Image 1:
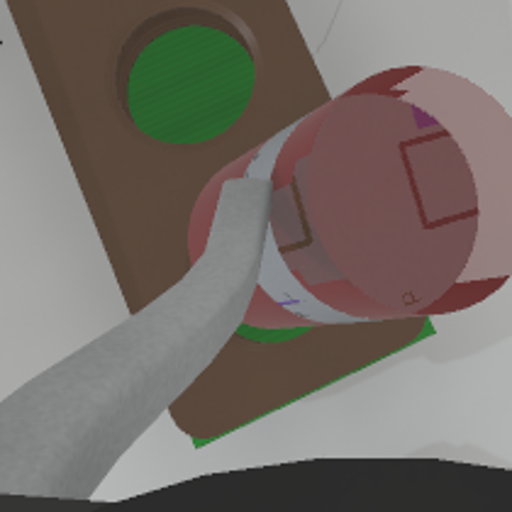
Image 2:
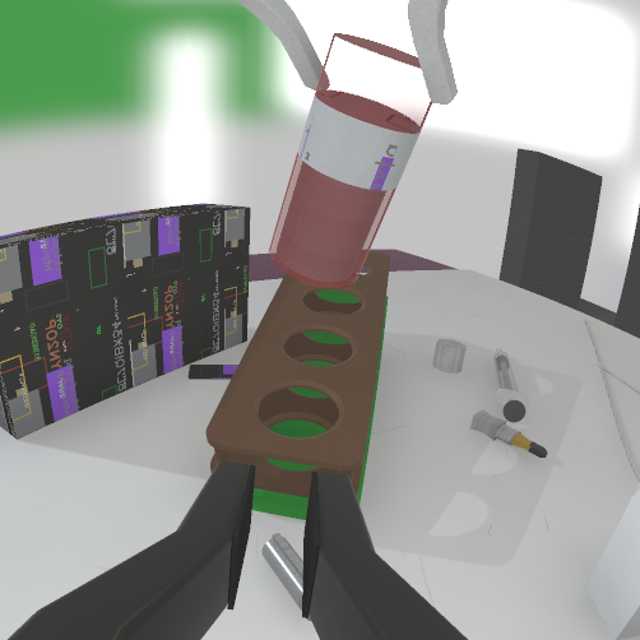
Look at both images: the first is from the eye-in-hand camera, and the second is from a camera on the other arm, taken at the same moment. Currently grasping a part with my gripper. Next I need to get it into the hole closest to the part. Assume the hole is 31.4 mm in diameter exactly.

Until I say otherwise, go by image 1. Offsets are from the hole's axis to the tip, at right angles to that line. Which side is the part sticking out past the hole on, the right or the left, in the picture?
right
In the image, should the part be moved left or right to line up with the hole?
Left
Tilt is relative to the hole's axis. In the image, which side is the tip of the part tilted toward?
Left
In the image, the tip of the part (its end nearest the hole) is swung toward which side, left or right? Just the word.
left
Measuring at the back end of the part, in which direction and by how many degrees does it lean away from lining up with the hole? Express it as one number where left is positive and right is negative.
-17°
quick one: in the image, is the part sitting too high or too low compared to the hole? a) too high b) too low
a
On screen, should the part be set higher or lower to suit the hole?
lower
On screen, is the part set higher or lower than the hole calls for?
higher
